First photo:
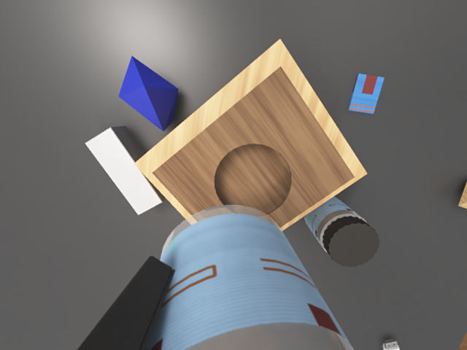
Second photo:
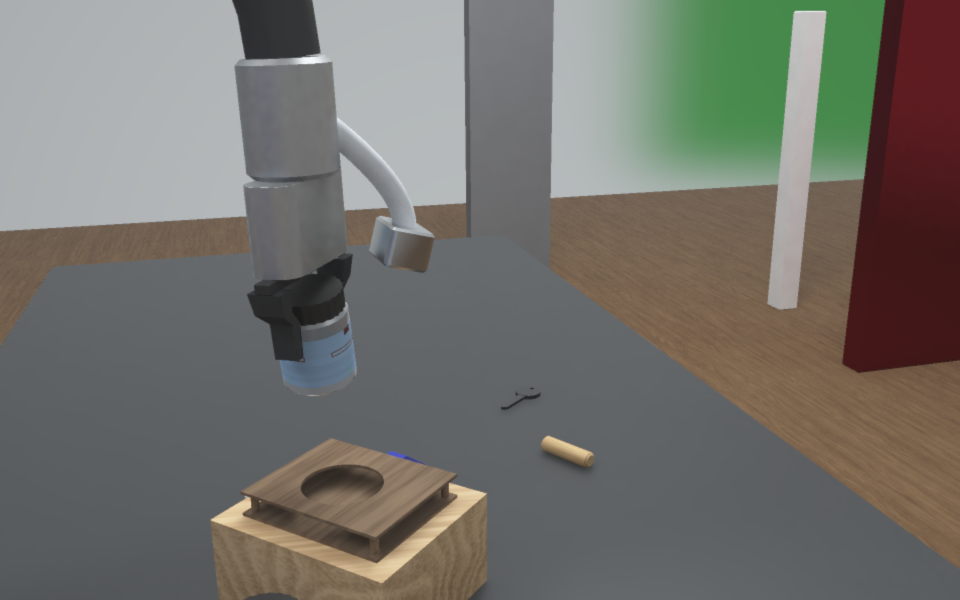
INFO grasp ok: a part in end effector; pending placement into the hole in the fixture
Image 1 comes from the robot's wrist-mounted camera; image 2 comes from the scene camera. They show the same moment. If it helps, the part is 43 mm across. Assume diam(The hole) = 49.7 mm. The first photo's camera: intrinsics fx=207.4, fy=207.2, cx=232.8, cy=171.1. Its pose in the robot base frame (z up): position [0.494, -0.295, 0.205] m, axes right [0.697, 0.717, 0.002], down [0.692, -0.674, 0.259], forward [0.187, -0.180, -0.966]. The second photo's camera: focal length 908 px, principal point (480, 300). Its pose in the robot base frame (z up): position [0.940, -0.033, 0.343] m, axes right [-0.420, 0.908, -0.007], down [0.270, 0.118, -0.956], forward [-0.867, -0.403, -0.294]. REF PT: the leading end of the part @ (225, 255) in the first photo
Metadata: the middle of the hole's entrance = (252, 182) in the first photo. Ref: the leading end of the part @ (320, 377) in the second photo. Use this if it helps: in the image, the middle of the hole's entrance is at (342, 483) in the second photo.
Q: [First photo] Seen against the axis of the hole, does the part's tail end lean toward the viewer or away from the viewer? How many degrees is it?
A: away, 7 degrees
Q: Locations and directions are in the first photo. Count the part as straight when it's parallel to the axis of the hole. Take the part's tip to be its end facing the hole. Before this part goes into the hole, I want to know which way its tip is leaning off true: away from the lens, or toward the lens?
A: Toward the lens
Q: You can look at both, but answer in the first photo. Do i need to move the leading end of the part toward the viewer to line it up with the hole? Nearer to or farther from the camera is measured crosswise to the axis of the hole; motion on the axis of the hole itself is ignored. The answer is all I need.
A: yes
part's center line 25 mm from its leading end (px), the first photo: (238, 330)
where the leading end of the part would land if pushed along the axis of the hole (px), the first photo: (228, 191)
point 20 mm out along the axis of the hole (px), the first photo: (256, 193)
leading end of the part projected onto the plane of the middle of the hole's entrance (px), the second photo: (326, 474)
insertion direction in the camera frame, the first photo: [0.00, -0.26, 0.97]
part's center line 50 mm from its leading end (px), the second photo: (308, 303)
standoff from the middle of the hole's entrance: 63.5 mm
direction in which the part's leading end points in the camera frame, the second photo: [0.05, 0.88, 0.47]
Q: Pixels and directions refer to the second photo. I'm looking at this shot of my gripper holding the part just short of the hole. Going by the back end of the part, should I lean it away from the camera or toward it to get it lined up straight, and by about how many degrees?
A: Away from the camera, 10°
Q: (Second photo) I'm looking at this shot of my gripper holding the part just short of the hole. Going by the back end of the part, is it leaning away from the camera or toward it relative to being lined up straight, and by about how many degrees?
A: Toward the camera, 10°
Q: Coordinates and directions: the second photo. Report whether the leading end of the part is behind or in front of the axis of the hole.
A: behind
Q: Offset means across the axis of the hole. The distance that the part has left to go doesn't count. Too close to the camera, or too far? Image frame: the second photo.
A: Too far.
